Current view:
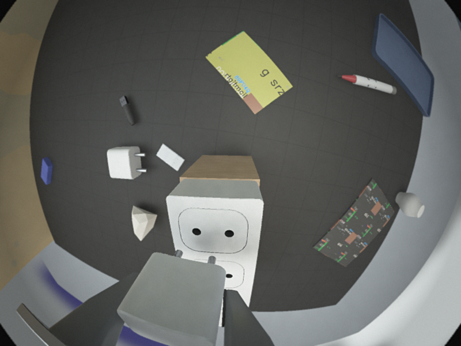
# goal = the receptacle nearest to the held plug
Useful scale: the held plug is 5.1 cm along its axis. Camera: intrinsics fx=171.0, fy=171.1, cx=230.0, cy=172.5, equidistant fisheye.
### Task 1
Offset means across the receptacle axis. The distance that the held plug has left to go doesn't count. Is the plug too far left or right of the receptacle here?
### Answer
left

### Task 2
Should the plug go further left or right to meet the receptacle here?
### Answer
right

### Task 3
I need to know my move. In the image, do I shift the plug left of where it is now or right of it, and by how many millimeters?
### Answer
Right of it, 6 mm

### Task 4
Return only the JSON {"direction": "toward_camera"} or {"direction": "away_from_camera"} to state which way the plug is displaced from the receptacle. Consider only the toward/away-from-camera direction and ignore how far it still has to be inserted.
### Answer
{"direction": "away_from_camera"}

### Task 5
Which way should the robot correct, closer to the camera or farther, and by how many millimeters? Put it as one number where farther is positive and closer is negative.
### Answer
-11 mm

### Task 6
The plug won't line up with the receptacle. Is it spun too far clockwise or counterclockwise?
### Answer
It's spun 5° too far clockwise.

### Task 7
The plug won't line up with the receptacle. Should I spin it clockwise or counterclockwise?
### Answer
Spin it 5° counterclockwise.

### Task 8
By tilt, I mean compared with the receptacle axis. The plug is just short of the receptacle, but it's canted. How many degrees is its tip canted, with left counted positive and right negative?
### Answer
-2°

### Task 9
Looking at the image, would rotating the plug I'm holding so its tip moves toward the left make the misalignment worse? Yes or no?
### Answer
No
